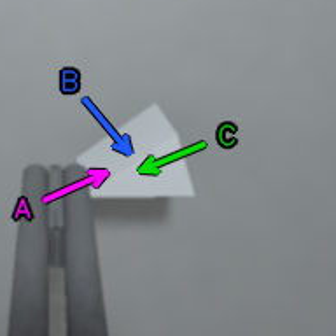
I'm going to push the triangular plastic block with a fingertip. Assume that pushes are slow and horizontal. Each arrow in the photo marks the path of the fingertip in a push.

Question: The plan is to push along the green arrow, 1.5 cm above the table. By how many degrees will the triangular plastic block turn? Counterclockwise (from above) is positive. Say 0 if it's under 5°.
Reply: -43
